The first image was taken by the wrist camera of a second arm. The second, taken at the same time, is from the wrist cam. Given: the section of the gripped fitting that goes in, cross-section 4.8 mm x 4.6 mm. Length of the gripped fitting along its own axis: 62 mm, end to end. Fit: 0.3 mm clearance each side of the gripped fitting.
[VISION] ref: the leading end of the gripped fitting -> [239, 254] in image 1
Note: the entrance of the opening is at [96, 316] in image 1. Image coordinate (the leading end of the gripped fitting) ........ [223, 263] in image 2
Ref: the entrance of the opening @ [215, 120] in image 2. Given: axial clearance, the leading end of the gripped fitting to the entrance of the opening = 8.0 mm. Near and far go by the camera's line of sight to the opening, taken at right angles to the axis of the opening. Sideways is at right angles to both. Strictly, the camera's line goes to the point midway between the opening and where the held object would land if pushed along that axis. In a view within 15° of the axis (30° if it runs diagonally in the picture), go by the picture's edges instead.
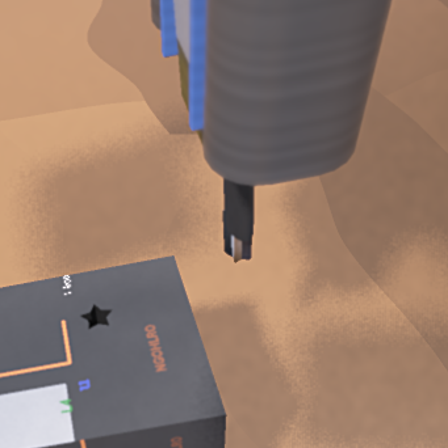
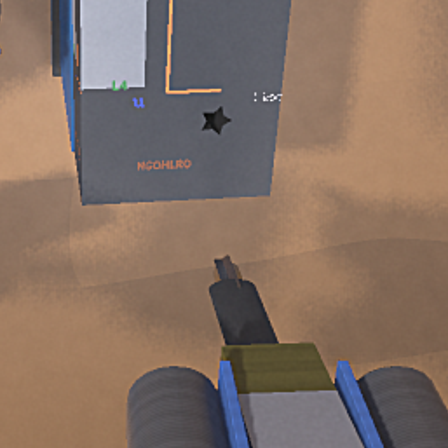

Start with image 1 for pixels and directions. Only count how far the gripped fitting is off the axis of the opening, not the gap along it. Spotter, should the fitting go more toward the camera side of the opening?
Yes
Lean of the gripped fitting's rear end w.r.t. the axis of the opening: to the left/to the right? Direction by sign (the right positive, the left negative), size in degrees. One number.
-3.0
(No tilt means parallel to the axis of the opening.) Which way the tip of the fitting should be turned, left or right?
It should be turned to the left.
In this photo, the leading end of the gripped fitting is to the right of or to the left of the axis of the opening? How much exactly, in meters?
Right, 0.0252 m
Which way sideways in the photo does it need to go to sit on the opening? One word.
left
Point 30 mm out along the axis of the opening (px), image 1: [75, 187]
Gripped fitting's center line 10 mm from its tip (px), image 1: [238, 213]
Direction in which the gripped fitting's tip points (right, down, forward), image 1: [0.21, 0.63, 0.75]
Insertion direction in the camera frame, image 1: [0.16, 0.67, 0.72]
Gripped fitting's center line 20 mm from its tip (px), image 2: [248, 334]
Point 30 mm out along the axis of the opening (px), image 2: [264, 212]
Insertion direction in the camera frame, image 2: [-0.09, -0.40, 0.91]
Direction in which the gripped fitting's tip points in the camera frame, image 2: [-0.05, -0.35, 0.94]
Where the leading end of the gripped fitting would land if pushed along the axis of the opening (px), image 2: [213, 238]
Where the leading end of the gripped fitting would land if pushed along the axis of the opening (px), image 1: [237, 286]
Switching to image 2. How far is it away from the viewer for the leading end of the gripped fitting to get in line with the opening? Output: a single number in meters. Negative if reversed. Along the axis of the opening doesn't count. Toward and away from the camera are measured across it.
-0.0241
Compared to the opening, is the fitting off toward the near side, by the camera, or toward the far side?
Toward the far side, 24.1 mm.
